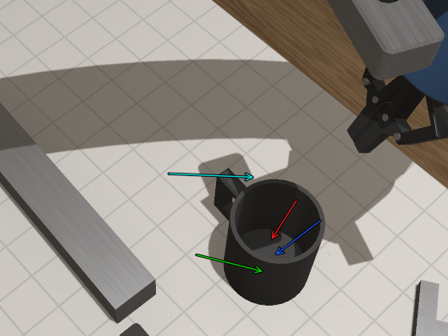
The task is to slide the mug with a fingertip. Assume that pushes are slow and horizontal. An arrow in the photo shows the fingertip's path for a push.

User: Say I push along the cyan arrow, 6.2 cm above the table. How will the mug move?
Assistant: It slides, and turns clockwise by about 35° (seen from above).

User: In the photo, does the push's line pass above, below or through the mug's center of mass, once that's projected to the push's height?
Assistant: Above it

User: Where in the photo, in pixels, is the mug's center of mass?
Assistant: [265, 241]

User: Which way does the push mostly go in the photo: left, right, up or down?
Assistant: right

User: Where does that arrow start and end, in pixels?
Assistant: From [168, 173] to [252, 177]
